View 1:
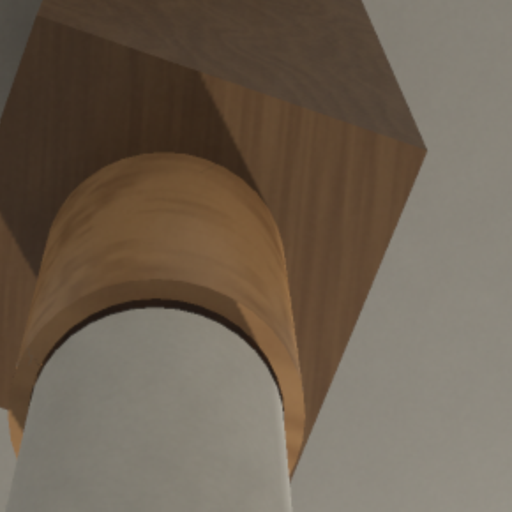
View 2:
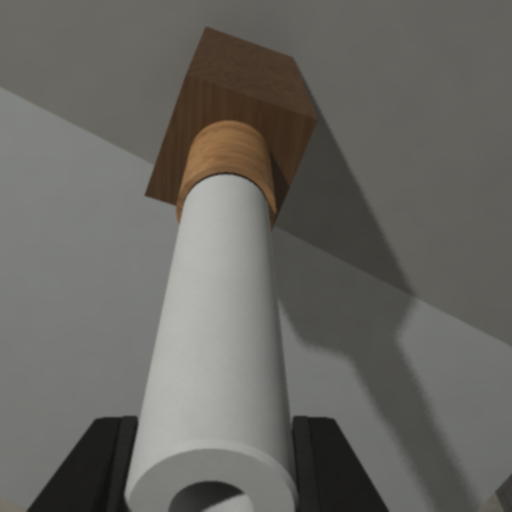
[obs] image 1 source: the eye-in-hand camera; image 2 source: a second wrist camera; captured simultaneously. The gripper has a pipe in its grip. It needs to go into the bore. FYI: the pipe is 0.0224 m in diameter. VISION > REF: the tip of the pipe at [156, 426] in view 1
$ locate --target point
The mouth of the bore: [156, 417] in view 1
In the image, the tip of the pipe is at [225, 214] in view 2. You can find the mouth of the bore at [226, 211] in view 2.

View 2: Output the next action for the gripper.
It's lined up and straight, so push it straight in.
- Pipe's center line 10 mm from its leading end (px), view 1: [152, 487]
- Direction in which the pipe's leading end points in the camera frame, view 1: [0.01, -0.23, 0.97]
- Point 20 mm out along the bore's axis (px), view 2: [223, 256]
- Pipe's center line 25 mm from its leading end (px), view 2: [222, 274]
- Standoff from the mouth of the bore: 1.4 mm
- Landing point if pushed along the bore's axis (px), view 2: [226, 211]
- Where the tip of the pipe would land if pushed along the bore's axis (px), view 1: [156, 418]
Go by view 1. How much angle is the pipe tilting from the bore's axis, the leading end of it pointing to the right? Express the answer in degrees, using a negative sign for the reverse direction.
0
